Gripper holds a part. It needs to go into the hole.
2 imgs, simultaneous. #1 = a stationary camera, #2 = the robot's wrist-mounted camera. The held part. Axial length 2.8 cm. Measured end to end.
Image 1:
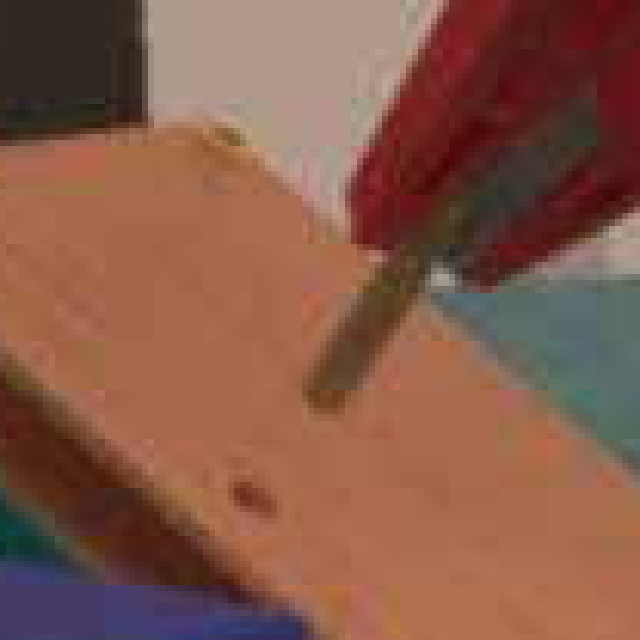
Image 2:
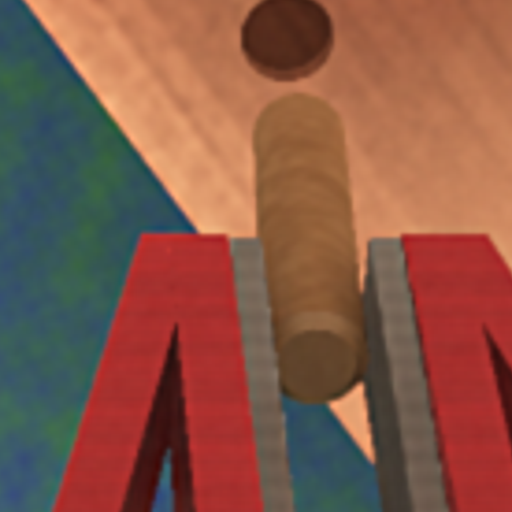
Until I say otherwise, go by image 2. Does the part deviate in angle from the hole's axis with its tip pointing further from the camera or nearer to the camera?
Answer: Nearer

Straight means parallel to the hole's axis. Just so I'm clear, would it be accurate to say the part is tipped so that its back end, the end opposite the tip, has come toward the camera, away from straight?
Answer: No

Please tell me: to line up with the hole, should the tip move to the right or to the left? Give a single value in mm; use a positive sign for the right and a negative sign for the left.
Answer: 1

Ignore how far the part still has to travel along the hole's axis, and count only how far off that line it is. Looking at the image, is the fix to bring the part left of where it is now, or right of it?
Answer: The fix is to bring it right.
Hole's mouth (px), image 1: (254,498)
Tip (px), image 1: (319,402)
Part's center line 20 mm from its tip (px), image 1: (413,259)
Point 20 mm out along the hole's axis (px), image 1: (350,353)
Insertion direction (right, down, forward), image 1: [-0.58, 0.76, 0.29]
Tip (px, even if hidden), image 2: (298,130)
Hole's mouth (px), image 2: (287,37)
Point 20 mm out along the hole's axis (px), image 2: (317,155)
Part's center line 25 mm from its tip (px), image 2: (314,337)
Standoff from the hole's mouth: 14 mm
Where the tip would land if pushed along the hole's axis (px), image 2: (278,51)
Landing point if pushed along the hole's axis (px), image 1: (252,502)
